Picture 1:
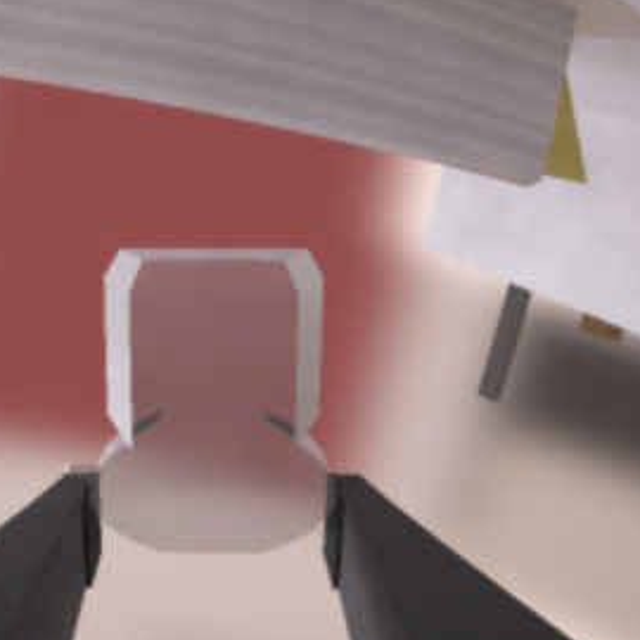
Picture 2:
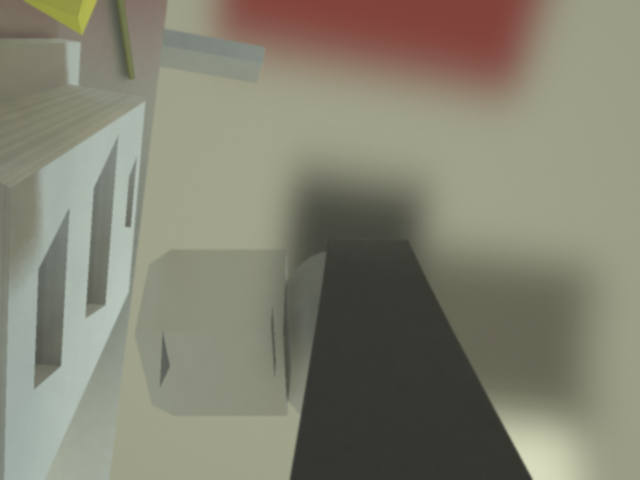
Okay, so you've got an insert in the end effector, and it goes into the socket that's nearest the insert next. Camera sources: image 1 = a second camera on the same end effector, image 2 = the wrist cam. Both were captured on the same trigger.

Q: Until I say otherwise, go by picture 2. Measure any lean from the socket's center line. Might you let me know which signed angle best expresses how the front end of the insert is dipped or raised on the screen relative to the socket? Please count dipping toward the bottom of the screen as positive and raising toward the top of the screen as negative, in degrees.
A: +6°
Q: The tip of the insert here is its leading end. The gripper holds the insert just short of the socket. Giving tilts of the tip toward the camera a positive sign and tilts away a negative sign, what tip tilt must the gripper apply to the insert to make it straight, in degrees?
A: +11°
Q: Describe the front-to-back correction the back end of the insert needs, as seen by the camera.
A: Leaning away from the camera
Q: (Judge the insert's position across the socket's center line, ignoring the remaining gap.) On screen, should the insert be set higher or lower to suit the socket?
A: higher
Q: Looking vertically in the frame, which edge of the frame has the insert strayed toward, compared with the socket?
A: The bottom edge
